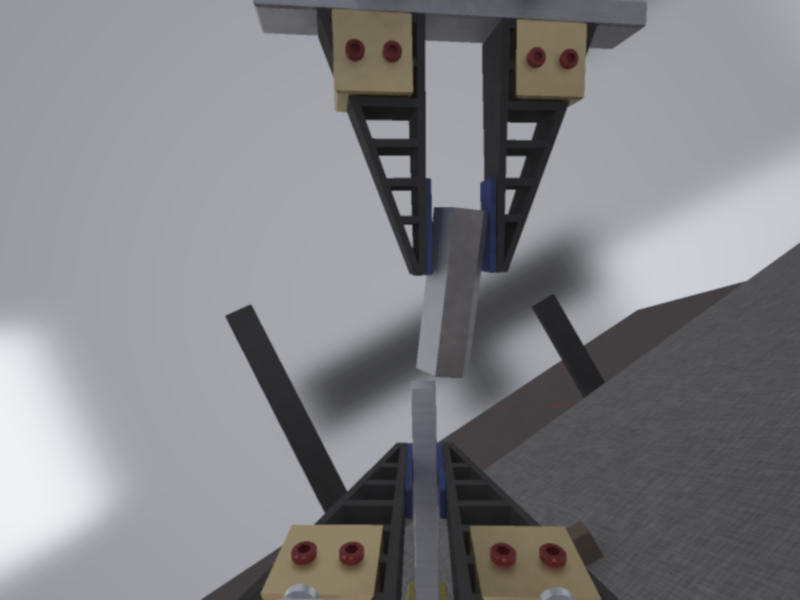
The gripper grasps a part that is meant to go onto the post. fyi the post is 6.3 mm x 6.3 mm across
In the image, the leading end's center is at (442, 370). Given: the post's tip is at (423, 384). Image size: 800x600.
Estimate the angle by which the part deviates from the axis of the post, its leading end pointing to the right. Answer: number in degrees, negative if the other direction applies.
-7
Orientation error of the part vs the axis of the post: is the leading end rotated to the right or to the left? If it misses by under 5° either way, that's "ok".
left
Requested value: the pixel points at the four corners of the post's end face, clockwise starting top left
(411, 380), (435, 380), (436, 388), (411, 388)
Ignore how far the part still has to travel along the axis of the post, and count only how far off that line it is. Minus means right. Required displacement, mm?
5.1 mm
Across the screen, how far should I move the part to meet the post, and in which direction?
5.1 mm to the left
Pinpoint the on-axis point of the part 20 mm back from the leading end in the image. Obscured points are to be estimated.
(451, 295)
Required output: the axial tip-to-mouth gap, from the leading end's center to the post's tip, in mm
3.4
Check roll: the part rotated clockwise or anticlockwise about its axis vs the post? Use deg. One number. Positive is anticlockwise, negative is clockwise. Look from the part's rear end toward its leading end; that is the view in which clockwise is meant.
12
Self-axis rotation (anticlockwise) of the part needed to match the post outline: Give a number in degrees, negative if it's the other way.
-12
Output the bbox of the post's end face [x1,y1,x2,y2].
[411, 380, 436, 388]
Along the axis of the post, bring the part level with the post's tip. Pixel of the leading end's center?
(442, 382)
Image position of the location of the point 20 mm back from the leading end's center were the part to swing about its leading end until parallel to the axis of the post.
(441, 294)
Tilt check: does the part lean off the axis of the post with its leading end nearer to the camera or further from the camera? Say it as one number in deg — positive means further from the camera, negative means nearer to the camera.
0
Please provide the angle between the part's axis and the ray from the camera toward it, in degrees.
73
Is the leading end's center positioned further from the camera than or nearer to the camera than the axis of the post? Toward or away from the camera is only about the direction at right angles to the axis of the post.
further
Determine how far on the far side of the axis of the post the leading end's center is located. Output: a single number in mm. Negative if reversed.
1.6
